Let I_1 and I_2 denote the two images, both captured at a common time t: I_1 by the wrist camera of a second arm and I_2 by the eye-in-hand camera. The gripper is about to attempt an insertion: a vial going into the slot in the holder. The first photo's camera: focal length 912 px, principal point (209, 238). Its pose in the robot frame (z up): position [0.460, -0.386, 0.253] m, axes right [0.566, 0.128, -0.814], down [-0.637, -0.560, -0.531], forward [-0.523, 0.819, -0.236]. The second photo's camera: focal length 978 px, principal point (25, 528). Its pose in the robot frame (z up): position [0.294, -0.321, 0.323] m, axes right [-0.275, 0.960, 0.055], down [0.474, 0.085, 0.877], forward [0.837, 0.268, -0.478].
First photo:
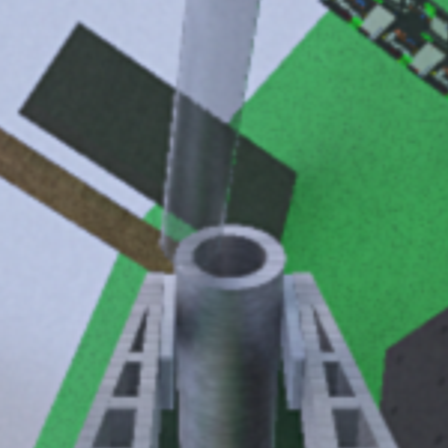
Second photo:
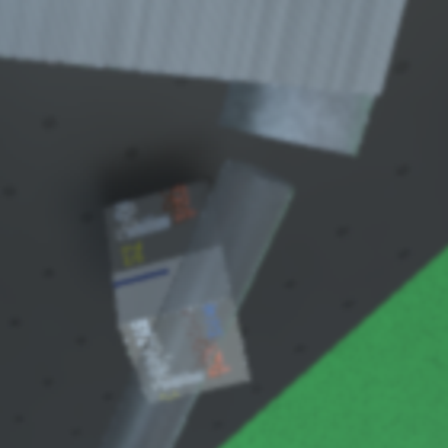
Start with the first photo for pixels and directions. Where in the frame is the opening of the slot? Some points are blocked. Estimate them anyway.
(229, 255)
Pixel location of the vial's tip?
(189, 249)
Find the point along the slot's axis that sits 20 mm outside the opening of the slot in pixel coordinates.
(231, 158)
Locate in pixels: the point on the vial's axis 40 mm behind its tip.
(216, 46)
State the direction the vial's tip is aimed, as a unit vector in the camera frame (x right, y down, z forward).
[-0.11, 0.74, 0.67]
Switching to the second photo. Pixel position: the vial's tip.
(260, 173)
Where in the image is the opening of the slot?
(286, 139)
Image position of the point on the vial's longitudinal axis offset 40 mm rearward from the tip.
(147, 422)
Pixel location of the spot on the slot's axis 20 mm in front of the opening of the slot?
(246, 278)
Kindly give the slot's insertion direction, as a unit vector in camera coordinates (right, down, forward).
[0.19, -0.89, -0.41]
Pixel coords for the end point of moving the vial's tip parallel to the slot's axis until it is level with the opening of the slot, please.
(271, 136)
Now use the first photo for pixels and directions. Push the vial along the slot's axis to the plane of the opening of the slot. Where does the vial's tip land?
(189, 271)
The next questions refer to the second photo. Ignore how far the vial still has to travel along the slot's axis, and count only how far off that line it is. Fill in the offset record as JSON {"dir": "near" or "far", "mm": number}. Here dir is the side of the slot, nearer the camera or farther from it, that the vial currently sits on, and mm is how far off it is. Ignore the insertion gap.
{"dir": "near", "mm": 8.2}
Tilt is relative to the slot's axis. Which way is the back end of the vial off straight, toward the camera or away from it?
Away from the camera, by 4°.
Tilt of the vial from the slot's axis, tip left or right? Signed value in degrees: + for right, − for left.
+9
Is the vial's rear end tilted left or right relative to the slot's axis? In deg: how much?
Left, 9°
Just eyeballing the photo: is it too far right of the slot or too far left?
It's too far left.
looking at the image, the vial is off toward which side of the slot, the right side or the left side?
the left side
